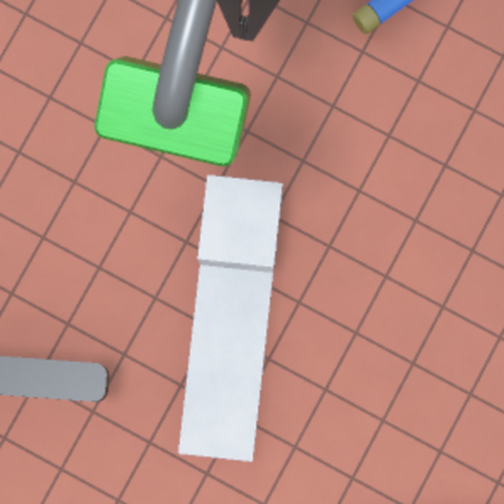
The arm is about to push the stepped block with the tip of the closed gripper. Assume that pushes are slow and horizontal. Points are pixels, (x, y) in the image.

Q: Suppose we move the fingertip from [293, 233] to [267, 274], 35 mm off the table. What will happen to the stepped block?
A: It slides along with almost no turn.
